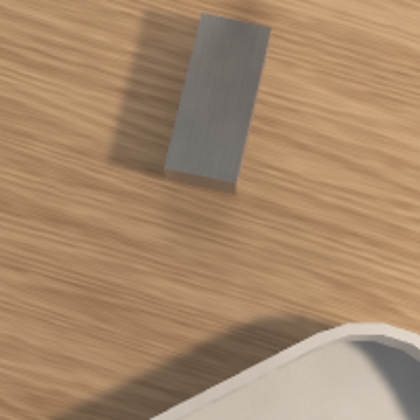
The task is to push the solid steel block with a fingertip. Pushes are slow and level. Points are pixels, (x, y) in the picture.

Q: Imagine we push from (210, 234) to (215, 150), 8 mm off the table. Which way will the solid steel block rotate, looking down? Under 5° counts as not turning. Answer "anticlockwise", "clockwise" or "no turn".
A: no turn
